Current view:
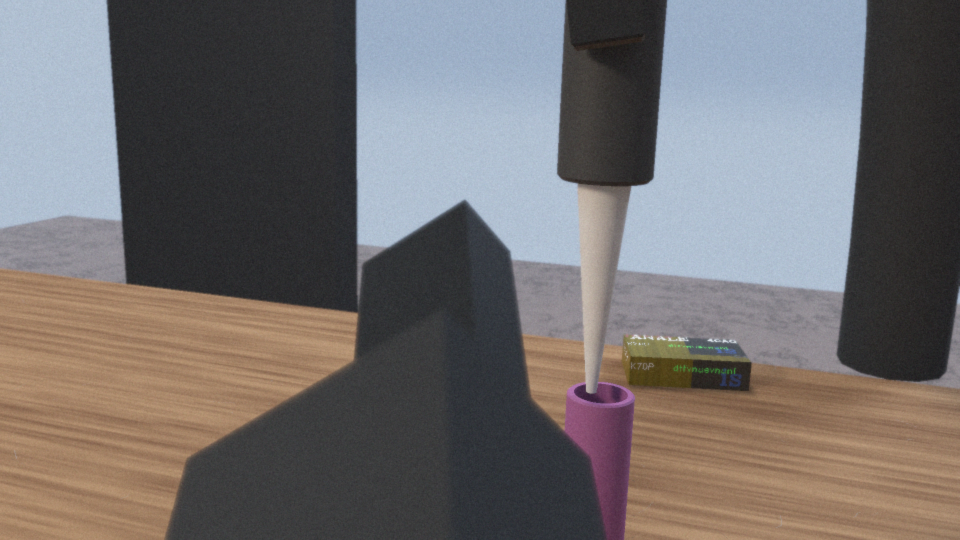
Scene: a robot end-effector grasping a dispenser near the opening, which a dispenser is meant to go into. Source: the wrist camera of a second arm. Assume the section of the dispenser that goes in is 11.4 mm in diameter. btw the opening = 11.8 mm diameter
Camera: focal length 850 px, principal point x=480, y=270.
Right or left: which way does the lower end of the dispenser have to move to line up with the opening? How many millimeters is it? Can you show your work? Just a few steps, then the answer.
Tip at x=591, y=391, opening at x=600, y=393
Gap along the axis ≈ 0.1 mm
Pushed straight in, it lands at x=591, y=392
Its miss has a component of 9.7 px left
Scale that way ≈ 4.58 px/mm
Offset = 9.7 / 4.58 = 2.1 mm
Answer: 2.1 mm right

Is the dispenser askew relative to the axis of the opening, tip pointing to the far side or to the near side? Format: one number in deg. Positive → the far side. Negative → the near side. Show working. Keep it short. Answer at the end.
If it were straight, the dispenser would be seen about 69° from end-on
It's seen about 69° from end-on
Its rear end leans 69 - 69 = 0°
Answer: 0
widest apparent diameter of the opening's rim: 54 px
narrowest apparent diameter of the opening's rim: 19 px
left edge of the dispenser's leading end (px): x=586, y=391
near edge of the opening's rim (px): x=600, y=403
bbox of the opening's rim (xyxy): [573, 383, 627, 403]
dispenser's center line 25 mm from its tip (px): x=598, y=281
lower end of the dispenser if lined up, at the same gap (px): x=600, y=392
